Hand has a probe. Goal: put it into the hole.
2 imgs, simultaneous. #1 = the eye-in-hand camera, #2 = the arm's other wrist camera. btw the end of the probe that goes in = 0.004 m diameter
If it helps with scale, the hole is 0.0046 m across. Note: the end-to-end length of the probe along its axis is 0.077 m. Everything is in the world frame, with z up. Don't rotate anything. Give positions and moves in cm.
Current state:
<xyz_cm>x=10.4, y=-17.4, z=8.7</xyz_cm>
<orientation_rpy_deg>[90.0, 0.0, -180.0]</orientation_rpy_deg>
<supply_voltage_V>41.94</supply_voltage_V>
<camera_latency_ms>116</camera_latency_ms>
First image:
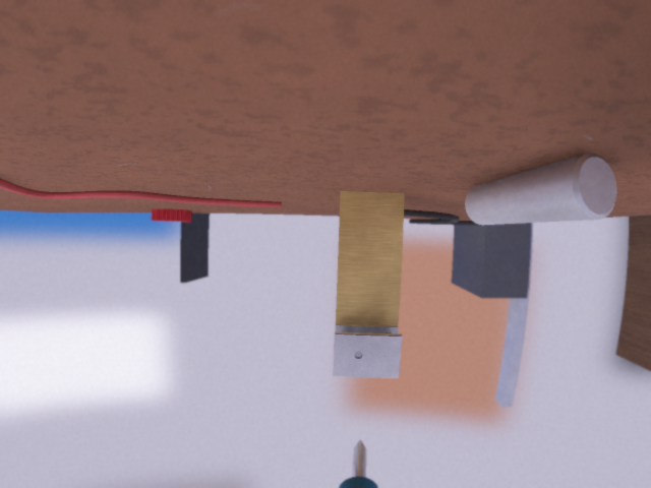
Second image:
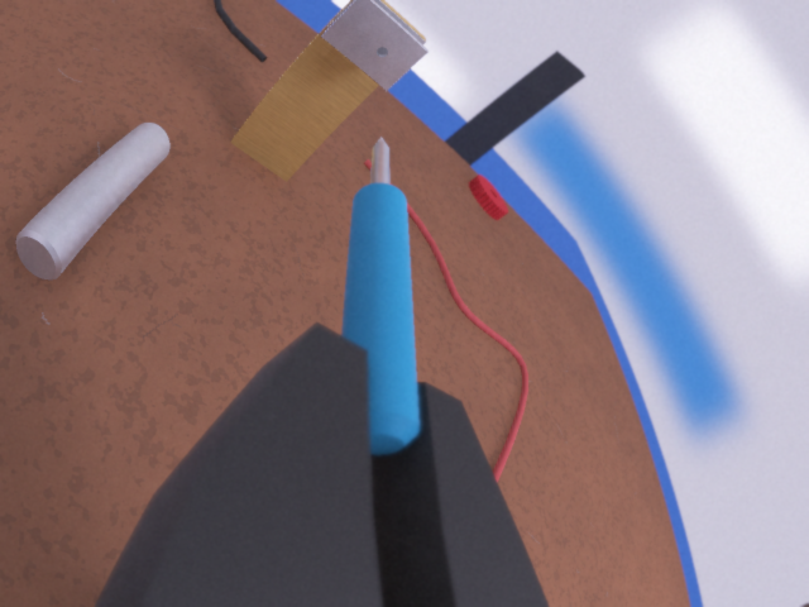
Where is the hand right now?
x=10.4, y=-17.4, z=8.7

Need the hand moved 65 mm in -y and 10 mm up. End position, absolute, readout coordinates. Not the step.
x=10.4, y=-23.9, z=9.7
